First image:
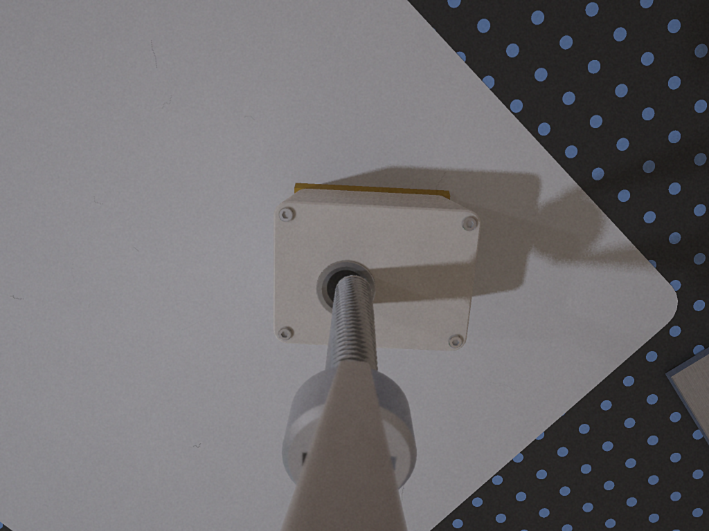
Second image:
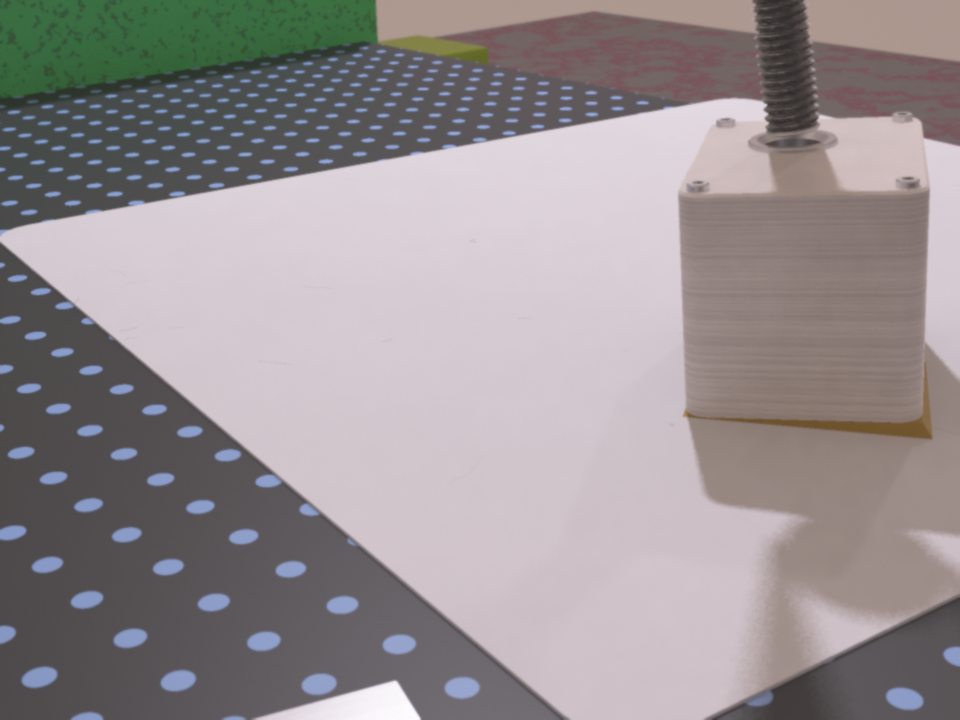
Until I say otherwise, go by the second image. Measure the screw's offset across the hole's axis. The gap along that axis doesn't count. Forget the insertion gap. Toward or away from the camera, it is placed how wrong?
Too much toward the camera

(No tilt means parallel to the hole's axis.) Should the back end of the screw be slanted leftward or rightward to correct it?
It should be slanted rightward.

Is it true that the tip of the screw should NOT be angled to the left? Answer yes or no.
no
